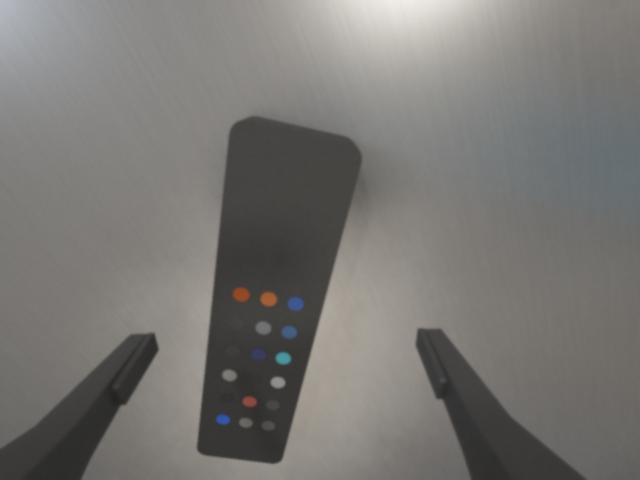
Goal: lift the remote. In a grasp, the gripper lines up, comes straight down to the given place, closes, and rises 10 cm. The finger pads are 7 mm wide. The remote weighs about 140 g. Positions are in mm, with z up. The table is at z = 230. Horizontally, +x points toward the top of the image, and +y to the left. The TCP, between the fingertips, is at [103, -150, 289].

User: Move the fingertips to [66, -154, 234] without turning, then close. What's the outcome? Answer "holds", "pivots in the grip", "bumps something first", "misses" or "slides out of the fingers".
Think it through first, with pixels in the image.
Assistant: Open fingertips: [226, 324] and [384, 321]
Their height above the table: 4 mm
Way in: a finger hits the remote at [218, 349].
Answer: bumps something first

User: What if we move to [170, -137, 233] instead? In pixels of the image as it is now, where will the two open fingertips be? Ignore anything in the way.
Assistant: [152, 103] and [362, 101]

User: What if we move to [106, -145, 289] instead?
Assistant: [139, 334] and [400, 330]

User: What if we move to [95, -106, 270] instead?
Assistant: [66, 322] and [282, 319]

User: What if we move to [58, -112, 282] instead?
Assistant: [89, 420] and [298, 416]
